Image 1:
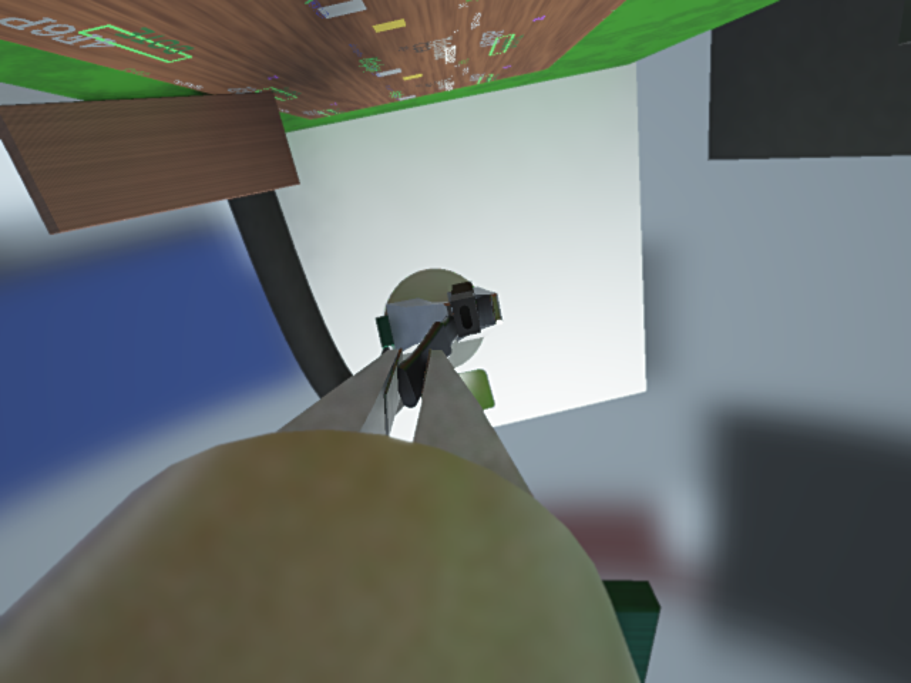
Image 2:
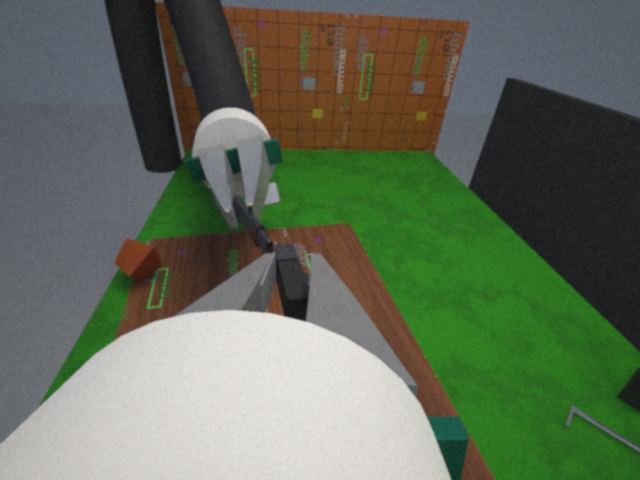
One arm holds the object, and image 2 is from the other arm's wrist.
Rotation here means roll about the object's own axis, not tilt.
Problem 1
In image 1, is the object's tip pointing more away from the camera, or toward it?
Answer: Away
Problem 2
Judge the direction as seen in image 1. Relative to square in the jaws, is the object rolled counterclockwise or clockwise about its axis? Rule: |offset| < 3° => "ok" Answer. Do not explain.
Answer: Counterclockwise
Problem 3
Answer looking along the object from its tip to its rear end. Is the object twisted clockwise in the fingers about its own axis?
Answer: Yes
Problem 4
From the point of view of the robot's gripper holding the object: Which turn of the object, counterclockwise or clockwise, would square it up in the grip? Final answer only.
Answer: Clockwise
